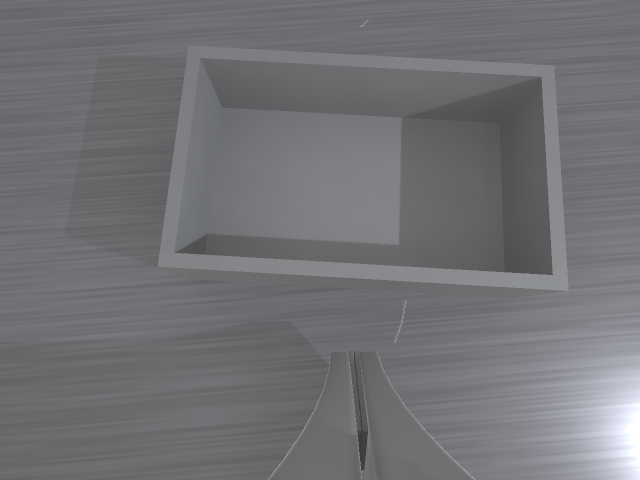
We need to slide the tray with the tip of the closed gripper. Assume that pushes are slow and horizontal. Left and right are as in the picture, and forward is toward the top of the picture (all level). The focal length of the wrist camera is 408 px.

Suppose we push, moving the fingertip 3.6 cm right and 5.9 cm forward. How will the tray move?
It slides, and turns counterclockwise by about 35° (seen from above).

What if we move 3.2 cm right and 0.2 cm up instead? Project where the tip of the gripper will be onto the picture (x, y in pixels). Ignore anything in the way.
(463, 371)
